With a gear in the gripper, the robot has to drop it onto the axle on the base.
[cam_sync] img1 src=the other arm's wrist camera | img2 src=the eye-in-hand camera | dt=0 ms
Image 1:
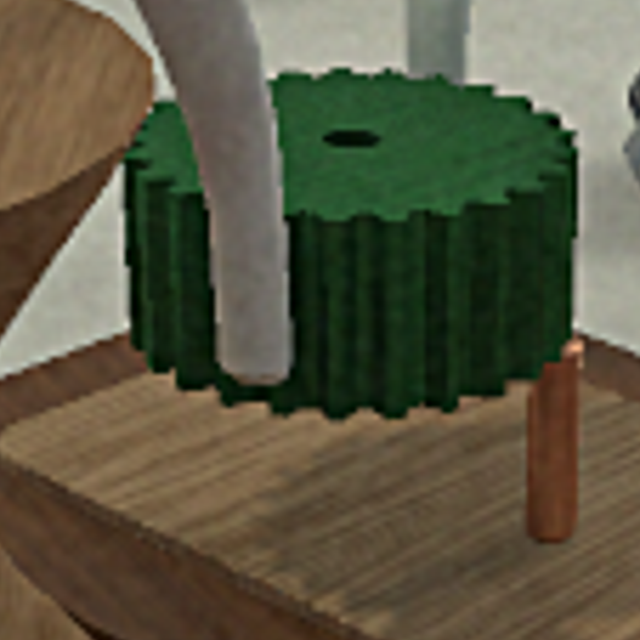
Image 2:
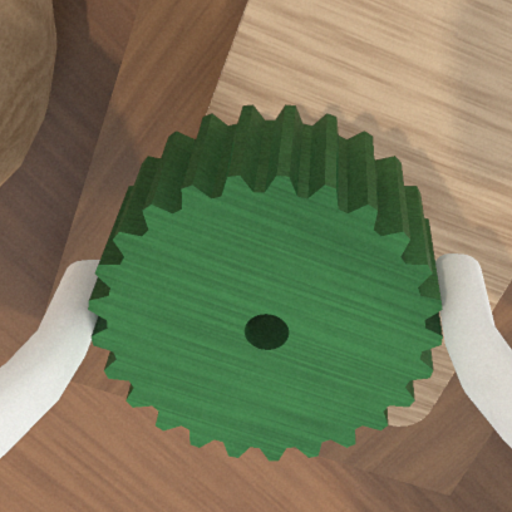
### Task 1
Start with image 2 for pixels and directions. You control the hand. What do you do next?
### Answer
Shift the gear 7.3 mm right and 20.9 mm farther from the camera. Then push it straight on.

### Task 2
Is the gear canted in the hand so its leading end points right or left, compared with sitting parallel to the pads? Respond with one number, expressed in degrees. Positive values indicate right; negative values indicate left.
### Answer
0
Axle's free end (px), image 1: (556, 339)
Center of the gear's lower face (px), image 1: (353, 325)
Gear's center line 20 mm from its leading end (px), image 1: (352, 152)
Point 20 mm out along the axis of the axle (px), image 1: (561, 166)
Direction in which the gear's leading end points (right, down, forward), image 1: [-0.05, 0.89, 0.44]
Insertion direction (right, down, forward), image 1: [-0.05, 0.89, 0.44]
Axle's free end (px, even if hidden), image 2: (314, 356)
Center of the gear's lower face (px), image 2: (275, 248)
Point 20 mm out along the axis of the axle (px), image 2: (311, 439)
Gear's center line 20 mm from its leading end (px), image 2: (267, 325)
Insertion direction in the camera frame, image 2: [0.00, -0.55, 0.84]
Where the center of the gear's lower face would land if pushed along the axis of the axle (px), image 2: (275, 246)
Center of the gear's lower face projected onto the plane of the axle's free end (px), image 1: (353, 329)

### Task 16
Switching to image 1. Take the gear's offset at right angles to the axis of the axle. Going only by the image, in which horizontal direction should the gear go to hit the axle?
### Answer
Rightward

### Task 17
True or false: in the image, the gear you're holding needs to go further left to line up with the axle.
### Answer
False
